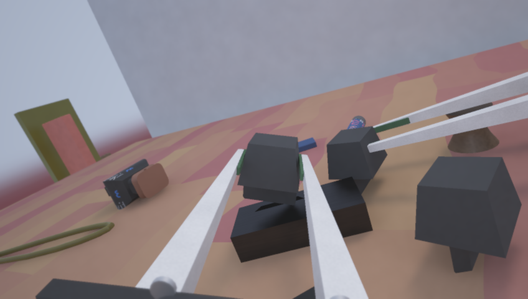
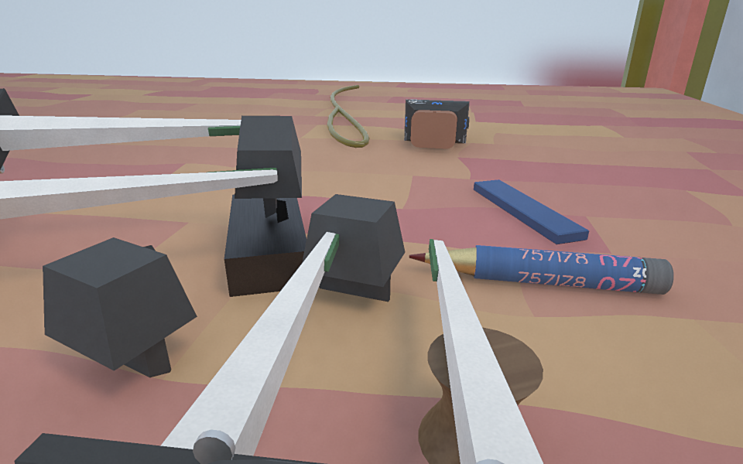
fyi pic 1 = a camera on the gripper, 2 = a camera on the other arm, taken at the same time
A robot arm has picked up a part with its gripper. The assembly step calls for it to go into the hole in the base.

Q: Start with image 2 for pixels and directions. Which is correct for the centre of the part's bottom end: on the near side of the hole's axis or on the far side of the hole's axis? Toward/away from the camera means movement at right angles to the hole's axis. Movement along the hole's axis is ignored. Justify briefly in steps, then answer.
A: Image 2: lower end at [271, 196], hole at [281, 210]
Image 1: lower end at [269, 199], hole at [279, 203]
Let g be the gap along the axis, d the offset away from image 2's camera, and s the offset to the right in image 2
s ≈ -4.2 mm
In image 2 it looks 7.2 mm out along the axis: 0.93 g + 0.37 d = 7.2
In image 1 it looks -5.0 mm across the axis (right is positive): -0.98 d + 0.2 s = -5.0
Solving: g = 6.1 mm, d = 4.2 mm
=> far side
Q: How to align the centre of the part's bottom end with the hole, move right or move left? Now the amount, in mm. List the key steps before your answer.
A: Lower end at [271, 196], hole at [281, 210]
Gap along the axis ≈ 6.1 mm
Pushed straight in, it lands at [272, 207]
Its miss has a component of 8.5 px left
Scale that way ≈ 2.03 px/mm
Offset = 8.5 / 2.03 = 4.2 mm
=> right, 4.2 mm
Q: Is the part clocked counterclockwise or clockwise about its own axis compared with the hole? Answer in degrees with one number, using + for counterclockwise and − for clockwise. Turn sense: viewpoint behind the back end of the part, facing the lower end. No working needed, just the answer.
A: -5
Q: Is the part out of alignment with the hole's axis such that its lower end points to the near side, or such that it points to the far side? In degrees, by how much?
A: far side, 23 degrees
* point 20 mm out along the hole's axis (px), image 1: [268, 175]
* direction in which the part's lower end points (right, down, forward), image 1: [-0.07, 0.94, 0.33]
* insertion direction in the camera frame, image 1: [0.33, 0.90, 0.28]
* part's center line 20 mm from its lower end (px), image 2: [268, 165]
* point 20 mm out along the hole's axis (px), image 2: [278, 171]
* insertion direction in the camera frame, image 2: [0.00, 0.91, 0.41]
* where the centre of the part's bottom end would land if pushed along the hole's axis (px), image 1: [272, 208]
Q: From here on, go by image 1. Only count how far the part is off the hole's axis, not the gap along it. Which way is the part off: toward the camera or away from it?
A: Toward the camera, 3.2 mm.
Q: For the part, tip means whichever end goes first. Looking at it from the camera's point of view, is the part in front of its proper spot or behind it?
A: front
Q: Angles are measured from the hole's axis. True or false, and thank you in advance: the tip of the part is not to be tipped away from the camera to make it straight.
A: True
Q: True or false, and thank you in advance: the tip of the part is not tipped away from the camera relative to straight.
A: False
